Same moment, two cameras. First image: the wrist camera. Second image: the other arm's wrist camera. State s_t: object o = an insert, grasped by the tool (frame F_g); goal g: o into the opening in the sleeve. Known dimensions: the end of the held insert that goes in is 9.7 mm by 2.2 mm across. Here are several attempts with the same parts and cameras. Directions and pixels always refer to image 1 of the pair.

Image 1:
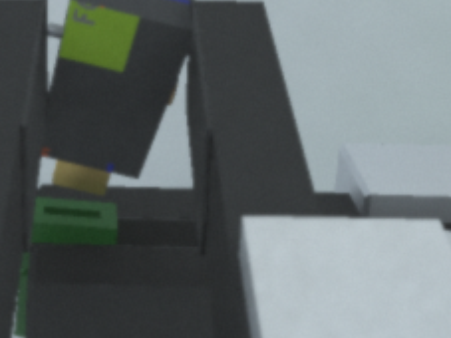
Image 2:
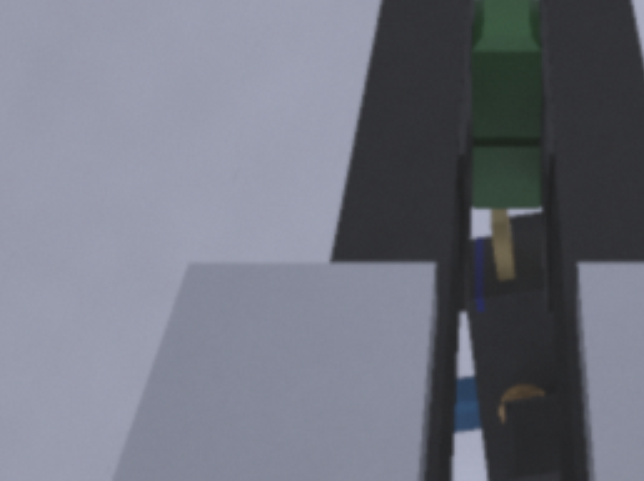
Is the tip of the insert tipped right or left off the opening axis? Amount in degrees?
left, 9°
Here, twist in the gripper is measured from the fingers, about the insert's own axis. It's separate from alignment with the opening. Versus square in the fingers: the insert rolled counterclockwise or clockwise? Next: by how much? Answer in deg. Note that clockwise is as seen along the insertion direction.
clockwise, 1°
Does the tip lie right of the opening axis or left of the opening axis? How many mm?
right, 0.6 mm
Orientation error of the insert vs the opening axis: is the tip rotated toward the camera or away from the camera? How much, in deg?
away, 8°
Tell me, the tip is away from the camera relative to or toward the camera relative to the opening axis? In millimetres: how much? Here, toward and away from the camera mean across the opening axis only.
away, 1.3 mm
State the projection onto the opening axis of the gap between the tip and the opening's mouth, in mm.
4.5 mm

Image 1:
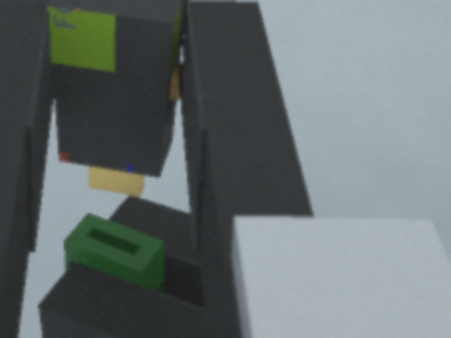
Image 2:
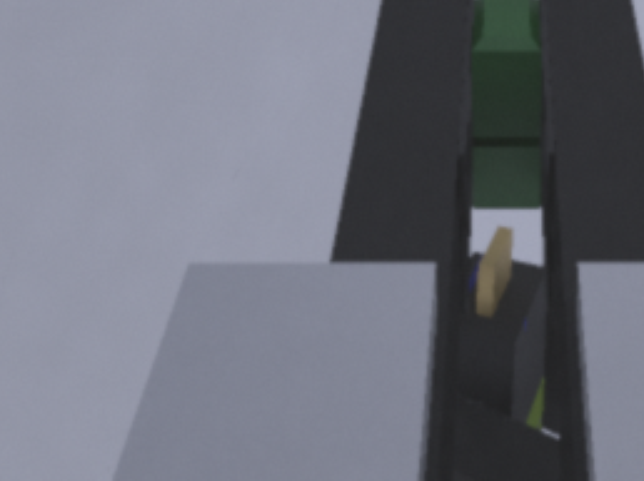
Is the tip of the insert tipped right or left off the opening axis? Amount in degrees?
left, 2°
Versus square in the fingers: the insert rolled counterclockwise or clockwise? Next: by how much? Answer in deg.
clockwise, 14°
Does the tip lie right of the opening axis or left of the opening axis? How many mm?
right, 0.7 mm
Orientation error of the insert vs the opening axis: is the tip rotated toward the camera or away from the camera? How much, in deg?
toward, 3°
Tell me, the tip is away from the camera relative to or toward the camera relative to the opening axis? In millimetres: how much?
away, 1.2 mm
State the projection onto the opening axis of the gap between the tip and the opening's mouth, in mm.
11.0 mm

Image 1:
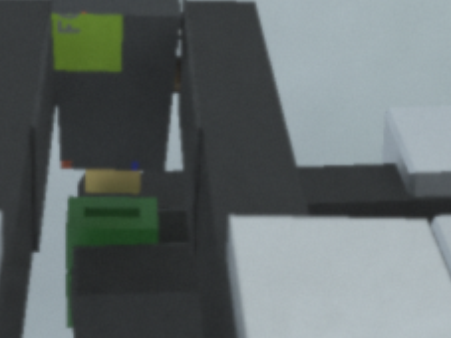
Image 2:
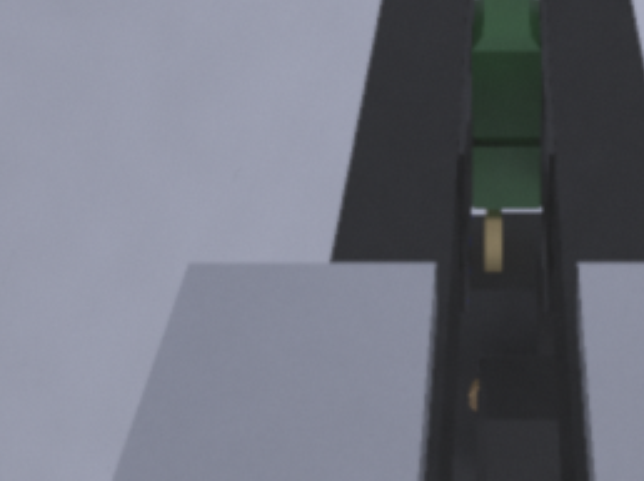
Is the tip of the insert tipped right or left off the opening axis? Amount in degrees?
0°
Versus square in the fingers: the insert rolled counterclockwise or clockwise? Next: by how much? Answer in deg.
0°
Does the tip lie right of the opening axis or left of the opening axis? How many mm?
0.0 mm
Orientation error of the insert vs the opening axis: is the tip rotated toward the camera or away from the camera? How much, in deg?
0°
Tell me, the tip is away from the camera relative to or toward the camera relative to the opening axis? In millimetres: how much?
away, 1.7 mm
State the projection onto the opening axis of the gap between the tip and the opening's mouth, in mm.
3.7 mm

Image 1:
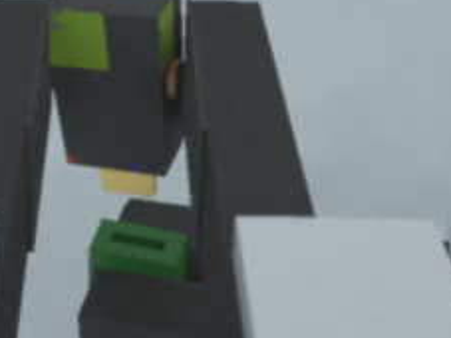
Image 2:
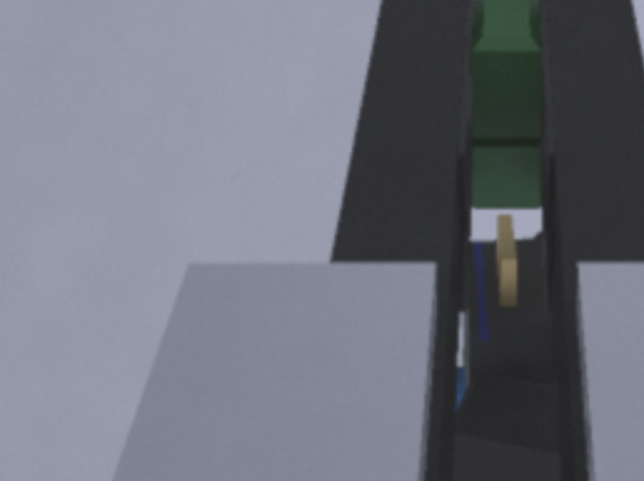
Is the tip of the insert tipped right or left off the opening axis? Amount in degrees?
right, 6°
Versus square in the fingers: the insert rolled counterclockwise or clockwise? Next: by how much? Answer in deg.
clockwise, 19°
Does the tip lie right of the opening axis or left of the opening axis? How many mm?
left, 1.7 mm
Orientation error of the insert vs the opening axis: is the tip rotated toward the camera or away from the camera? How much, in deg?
toward, 1°
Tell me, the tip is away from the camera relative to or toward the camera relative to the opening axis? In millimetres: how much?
away, 0.4 mm
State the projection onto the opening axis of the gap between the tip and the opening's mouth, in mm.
10.8 mm

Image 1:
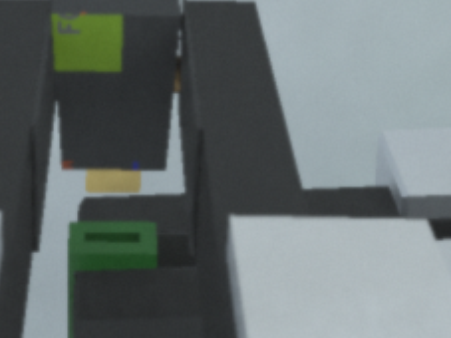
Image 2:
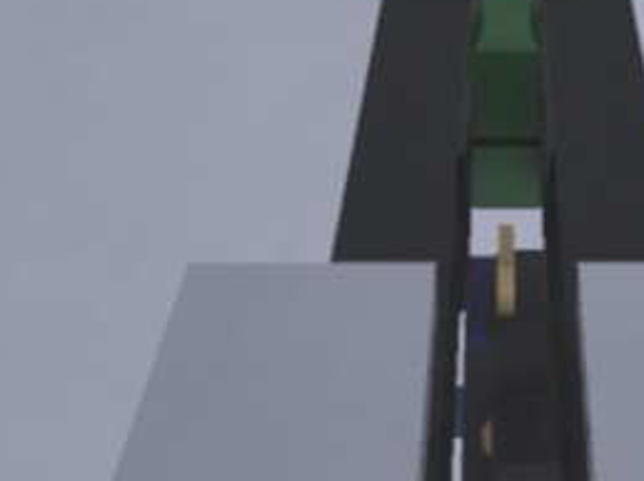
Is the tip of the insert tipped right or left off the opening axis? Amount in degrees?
0°
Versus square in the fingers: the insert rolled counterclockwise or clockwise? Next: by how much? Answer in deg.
counterclockwise, 1°
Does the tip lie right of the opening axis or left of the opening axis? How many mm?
0.0 mm
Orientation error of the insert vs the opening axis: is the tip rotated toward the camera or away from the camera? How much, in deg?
0°
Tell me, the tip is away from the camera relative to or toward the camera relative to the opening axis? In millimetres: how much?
away, 0.1 mm
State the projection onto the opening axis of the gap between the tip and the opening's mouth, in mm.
10.7 mm

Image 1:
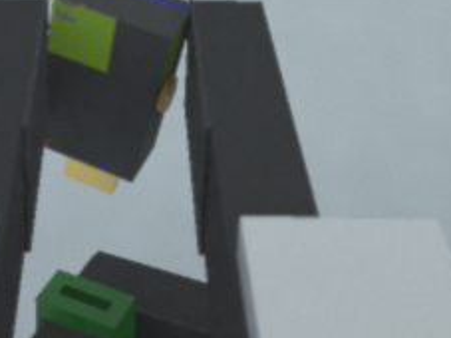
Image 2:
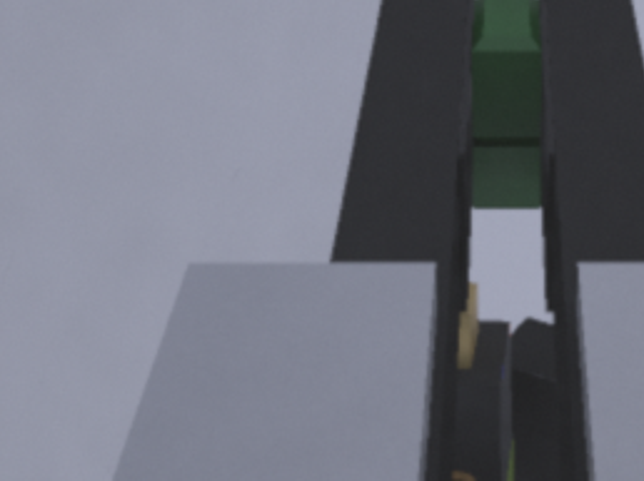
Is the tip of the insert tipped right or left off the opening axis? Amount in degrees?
left, 9°
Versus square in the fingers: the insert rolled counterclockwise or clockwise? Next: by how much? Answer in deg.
clockwise, 21°
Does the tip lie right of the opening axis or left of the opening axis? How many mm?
right, 0.7 mm
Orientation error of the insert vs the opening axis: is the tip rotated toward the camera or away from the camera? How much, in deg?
away, 4°
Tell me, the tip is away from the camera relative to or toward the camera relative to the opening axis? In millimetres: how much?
away, 6.0 mm
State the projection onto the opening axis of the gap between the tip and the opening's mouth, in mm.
21.1 mm
